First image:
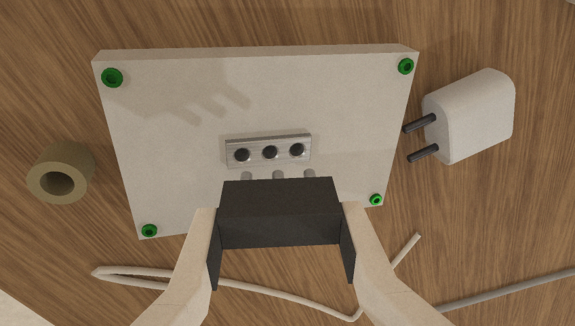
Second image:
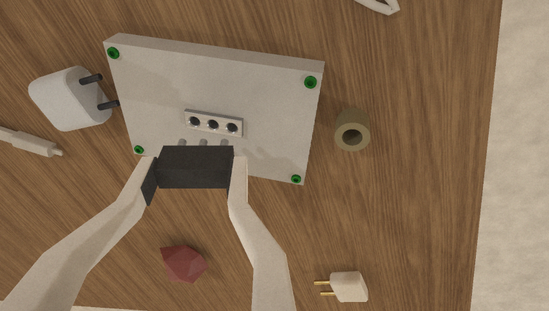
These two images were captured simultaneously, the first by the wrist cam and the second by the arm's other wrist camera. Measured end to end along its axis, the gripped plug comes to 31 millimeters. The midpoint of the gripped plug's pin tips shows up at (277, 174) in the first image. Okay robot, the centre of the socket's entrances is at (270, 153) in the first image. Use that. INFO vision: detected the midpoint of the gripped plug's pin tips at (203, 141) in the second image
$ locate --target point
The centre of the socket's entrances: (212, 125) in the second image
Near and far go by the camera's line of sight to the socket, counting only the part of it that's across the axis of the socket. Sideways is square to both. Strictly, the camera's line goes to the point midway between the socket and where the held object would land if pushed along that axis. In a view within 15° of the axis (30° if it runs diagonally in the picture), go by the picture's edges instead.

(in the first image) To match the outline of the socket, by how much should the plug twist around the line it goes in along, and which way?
Clockwise, 3.4°.
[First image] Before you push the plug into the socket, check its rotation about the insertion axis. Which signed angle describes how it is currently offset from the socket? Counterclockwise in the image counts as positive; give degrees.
+3.4°
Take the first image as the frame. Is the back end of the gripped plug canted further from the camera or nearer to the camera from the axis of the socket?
nearer
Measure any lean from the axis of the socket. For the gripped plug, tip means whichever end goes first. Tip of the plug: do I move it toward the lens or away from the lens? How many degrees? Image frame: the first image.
Toward the lens, 3.9°
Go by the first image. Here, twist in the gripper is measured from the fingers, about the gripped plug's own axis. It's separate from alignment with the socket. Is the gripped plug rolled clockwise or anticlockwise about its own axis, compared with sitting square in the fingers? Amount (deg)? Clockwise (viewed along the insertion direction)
0.1° clockwise
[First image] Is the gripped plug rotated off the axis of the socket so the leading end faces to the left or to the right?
right
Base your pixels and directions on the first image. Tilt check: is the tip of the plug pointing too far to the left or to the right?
right
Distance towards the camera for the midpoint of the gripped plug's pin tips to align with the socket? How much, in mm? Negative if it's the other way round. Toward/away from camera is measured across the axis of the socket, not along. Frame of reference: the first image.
-0.5
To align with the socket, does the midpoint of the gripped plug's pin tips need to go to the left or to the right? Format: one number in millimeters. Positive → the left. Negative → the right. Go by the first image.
-0.5
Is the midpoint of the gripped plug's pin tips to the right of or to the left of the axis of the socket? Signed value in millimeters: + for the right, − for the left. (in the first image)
-0.5
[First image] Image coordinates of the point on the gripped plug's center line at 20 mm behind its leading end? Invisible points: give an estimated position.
(279, 208)
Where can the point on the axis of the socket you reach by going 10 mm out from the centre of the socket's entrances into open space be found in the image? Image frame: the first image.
(275, 165)
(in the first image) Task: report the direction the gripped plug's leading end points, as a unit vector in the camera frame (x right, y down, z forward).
[-0.04, -0.53, 0.84]
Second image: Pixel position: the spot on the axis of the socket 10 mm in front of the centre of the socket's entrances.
(207, 134)
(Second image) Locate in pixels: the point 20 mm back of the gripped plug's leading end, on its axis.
(197, 164)
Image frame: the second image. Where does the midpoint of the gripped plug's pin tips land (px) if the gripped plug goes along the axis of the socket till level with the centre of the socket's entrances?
(213, 125)
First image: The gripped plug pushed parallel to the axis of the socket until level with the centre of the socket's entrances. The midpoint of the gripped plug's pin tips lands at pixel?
(268, 152)
